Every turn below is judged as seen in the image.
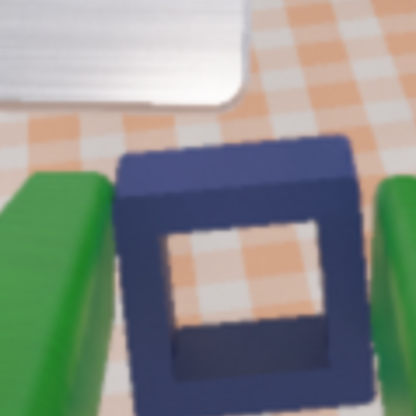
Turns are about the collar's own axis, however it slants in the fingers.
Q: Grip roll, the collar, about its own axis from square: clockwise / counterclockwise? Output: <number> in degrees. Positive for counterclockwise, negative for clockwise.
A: 6
